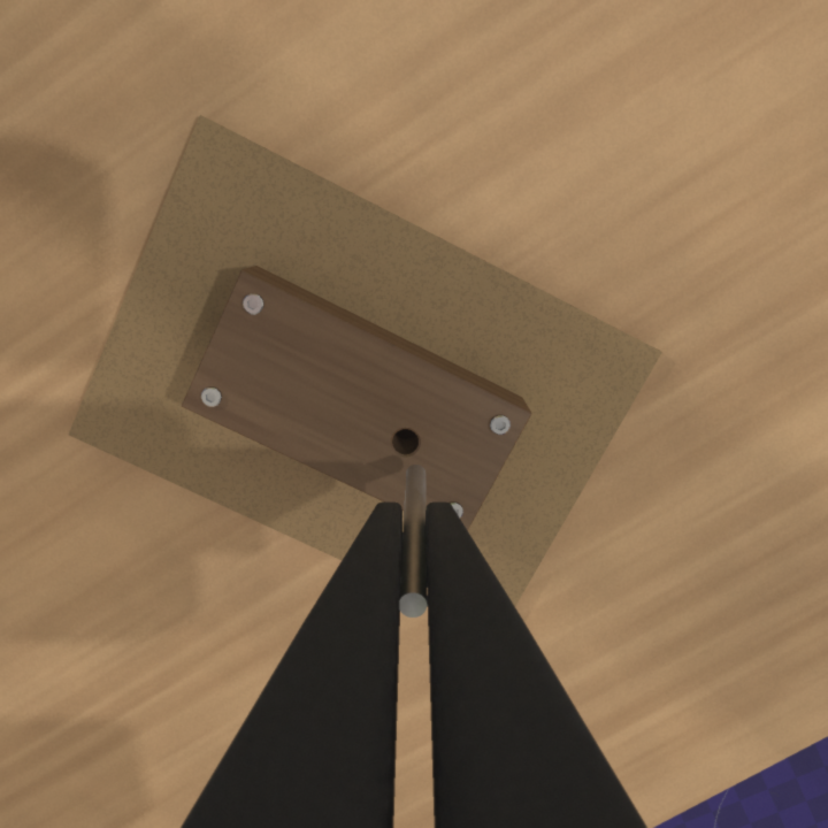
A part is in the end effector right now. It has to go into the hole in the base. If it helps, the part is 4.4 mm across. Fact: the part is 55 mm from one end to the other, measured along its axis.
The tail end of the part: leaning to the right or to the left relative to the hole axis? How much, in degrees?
Left, 1°
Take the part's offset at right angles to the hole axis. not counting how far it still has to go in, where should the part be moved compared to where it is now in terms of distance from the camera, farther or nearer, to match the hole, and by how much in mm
nearer, 4.1 mm
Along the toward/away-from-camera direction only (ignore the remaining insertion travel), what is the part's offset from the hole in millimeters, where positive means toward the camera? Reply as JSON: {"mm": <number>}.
{"mm": -4.1}
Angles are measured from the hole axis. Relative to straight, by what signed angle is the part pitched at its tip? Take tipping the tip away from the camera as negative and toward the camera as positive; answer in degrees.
+4°
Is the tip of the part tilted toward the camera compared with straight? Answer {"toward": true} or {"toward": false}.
{"toward": true}
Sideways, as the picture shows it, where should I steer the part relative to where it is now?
Further left
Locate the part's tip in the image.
(415, 473)
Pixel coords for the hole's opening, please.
(405, 442)
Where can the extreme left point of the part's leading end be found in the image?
(406, 473)
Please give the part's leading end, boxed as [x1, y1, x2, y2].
[406, 464, 425, 482]
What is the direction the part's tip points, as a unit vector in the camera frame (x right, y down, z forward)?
[0.01, -0.30, 0.95]
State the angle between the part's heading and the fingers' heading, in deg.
4°
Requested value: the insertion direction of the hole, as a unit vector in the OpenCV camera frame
[0.00, -0.23, 0.97]
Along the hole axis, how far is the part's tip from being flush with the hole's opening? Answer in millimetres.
10.6 mm
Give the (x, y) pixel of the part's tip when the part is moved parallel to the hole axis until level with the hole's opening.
(415, 459)
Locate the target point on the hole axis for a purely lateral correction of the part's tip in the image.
(405, 455)
